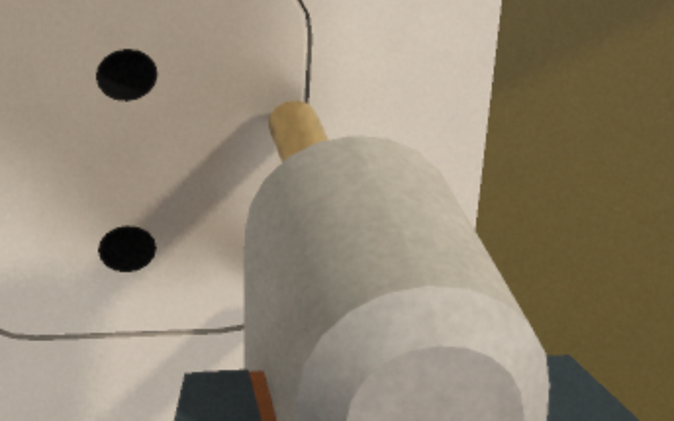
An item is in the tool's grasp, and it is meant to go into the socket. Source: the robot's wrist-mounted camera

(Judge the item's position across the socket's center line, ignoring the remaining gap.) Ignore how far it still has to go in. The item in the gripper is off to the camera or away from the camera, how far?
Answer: Away from the camera, 6.9 mm.
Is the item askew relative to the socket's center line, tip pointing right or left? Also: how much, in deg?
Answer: left, 1.8°
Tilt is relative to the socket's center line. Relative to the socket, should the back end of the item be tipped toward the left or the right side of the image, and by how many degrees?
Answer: Toward the left side, 1.8 degrees
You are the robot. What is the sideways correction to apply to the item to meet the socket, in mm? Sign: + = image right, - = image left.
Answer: -13.3 mm
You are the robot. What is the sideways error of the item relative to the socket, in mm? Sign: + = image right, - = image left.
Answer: +13.3 mm
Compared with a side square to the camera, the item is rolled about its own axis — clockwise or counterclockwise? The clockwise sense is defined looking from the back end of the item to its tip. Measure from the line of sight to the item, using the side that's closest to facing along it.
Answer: clockwise
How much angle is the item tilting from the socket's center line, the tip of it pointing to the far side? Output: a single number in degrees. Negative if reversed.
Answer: 6.0
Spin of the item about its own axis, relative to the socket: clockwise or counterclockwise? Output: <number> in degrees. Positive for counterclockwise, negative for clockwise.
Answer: 0.6
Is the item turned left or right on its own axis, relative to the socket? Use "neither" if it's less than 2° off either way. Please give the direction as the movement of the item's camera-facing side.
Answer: neither
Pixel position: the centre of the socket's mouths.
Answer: x=126, y=164
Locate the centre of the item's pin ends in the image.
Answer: x=290, y=215
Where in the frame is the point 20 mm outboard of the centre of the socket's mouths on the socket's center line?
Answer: x=150, y=321
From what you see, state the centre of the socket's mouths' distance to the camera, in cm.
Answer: 13.7 cm
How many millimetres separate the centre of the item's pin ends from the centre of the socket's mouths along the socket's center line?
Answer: 2.8 mm
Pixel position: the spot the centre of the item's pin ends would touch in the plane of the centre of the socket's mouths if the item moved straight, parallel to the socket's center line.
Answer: x=284, y=195
